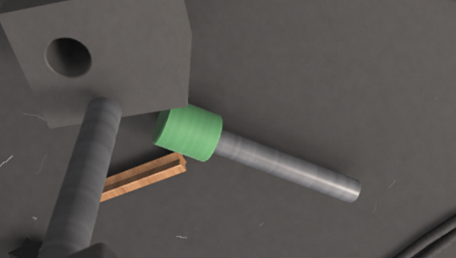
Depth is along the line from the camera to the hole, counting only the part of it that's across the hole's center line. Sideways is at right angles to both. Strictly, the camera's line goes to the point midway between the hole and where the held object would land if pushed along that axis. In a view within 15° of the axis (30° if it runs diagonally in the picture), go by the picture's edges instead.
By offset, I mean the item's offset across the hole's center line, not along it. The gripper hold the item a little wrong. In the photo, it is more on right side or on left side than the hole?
Right side
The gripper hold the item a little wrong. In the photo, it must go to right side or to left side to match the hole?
Left side
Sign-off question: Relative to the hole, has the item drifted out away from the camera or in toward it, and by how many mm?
Out away from the camera, 8.8 mm
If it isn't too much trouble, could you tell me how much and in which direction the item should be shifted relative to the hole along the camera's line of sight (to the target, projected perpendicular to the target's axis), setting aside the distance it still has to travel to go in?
8.8 mm toward the camera
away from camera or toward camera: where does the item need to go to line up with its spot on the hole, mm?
toward camera, 8.8 mm
